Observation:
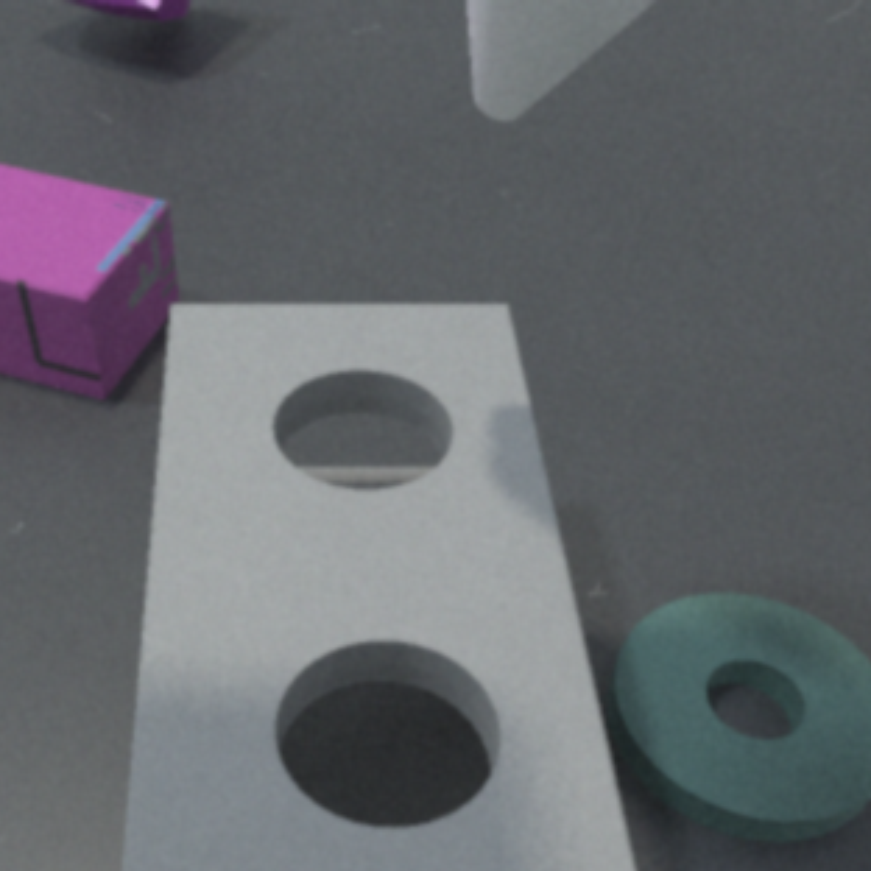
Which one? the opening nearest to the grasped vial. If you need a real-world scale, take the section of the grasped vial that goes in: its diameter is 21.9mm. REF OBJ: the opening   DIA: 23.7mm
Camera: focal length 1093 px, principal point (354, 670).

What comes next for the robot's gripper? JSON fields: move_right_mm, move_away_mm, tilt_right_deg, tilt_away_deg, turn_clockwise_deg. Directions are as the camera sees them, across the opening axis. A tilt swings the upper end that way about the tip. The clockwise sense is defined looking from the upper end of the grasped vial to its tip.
{"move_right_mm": -12.2, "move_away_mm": -9.7, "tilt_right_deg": -13, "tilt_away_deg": 13, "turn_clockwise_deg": 0}
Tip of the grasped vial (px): (498, 101)
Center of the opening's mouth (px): (363, 427)
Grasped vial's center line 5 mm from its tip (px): (514, 61)
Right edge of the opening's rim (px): (453, 435)
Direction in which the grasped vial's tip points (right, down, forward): [-0.23, 0.38, 0.90]
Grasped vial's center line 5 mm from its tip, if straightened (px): (504, 52)
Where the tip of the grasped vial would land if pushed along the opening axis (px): (459, 387)
